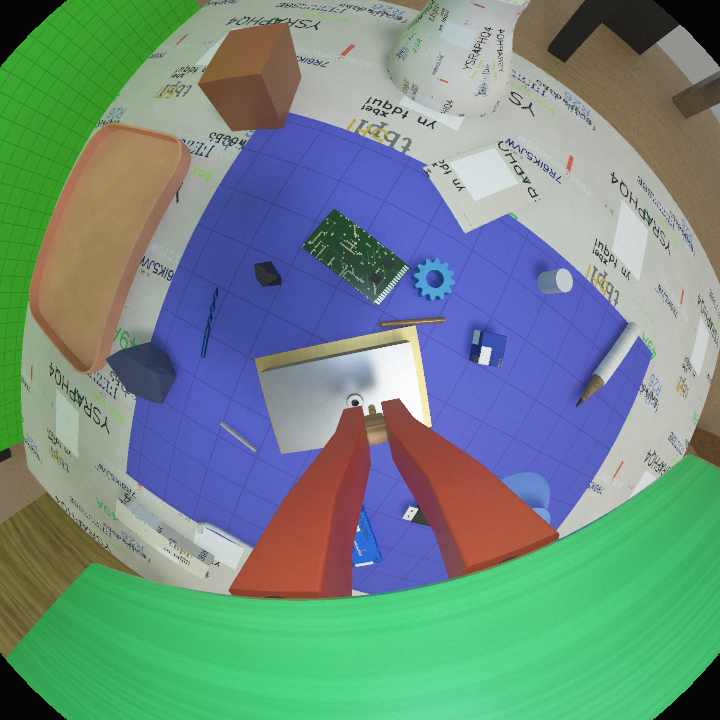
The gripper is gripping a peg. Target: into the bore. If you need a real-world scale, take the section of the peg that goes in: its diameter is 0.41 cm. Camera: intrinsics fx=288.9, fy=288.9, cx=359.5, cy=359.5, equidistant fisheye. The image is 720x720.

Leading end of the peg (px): [371, 407]
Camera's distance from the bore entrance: 18.2 cm
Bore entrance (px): [355, 402]
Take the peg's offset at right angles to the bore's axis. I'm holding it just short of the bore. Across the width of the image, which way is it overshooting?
To the right.
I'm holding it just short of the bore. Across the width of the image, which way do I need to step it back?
To the left.
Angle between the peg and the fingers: 1 degree
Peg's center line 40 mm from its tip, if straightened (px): [375, 434]
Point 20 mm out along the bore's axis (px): [354, 413]
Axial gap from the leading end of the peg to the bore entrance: 0.0148 m
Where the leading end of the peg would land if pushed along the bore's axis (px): [370, 400]
